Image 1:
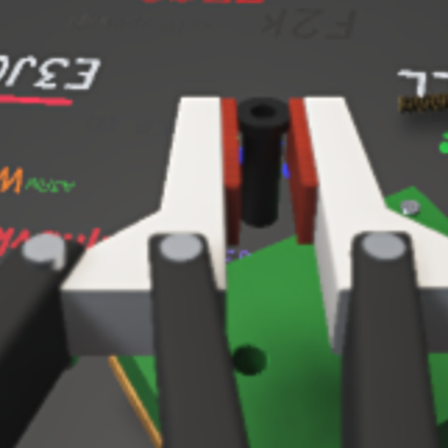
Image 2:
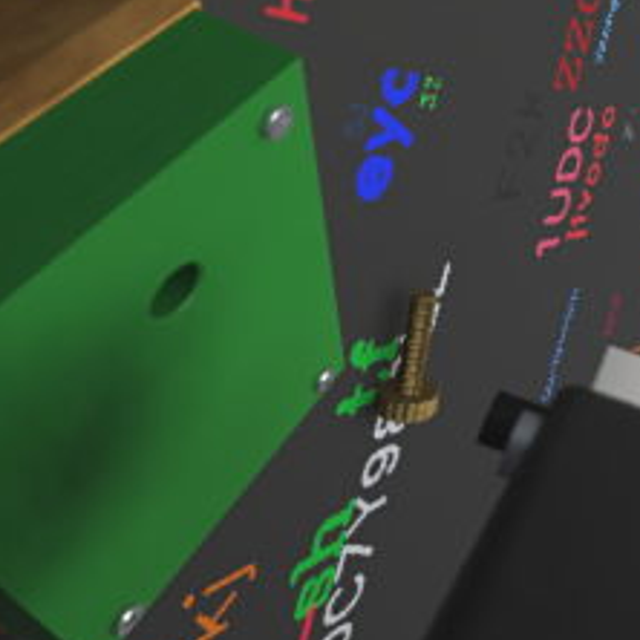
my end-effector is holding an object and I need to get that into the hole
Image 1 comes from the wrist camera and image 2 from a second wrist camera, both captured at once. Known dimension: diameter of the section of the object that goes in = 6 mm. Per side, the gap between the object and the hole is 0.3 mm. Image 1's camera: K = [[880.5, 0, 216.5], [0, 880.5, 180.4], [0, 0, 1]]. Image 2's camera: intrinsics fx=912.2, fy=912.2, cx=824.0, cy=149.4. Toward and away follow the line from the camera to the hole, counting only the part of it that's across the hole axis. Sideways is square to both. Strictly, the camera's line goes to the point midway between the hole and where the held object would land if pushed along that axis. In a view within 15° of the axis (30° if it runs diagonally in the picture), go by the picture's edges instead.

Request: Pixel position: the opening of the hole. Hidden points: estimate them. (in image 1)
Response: (249, 359)

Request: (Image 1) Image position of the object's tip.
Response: (258, 215)

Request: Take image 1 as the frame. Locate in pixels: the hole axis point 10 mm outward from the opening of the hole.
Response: (252, 326)

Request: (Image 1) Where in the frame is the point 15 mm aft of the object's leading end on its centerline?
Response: (262, 135)

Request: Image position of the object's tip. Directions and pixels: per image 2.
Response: (488, 416)

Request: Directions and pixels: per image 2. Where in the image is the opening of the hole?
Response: (177, 292)

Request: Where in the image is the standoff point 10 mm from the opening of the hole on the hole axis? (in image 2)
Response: (262, 331)

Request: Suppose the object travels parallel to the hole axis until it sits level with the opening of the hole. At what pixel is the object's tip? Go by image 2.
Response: (196, 281)

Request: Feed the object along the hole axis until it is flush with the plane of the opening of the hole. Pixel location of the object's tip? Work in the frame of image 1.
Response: (248, 347)

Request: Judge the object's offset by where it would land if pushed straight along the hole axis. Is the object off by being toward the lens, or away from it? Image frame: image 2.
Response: Away from the lens, 1.9 mm.

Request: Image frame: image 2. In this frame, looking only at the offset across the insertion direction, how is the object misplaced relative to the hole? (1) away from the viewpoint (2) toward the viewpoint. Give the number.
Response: 1

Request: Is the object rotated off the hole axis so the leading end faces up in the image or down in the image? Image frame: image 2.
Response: Down

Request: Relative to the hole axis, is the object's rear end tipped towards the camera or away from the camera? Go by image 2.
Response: Away

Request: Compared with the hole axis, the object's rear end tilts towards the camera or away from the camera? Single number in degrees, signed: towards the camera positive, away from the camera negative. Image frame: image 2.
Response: -5

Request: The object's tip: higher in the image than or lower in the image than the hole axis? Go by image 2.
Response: Higher

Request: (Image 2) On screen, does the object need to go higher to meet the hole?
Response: No
